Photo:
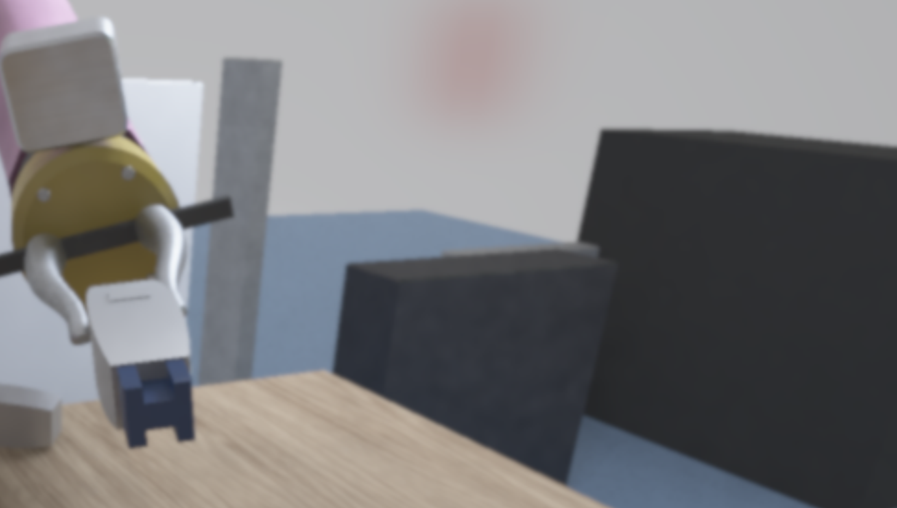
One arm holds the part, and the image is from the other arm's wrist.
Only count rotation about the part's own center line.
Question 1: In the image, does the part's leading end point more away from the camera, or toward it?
toward

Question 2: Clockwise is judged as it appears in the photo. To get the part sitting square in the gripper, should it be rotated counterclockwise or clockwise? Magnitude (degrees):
counterclockwise, 8°

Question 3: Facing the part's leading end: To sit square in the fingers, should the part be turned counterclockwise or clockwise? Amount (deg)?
counterclockwise, 8°

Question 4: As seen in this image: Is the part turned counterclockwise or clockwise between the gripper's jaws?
clockwise

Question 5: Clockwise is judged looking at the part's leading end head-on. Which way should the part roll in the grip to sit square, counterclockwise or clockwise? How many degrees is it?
counterclockwise, 8°
